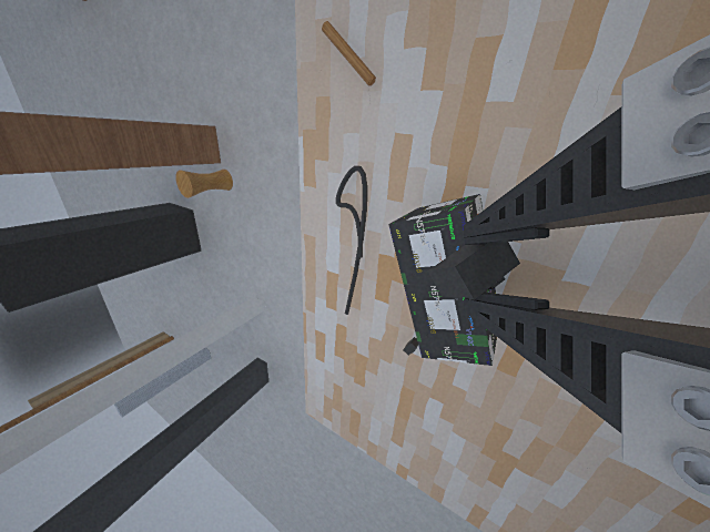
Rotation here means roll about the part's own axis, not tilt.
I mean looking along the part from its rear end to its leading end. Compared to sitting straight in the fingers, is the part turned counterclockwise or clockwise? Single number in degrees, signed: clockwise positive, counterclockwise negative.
-30
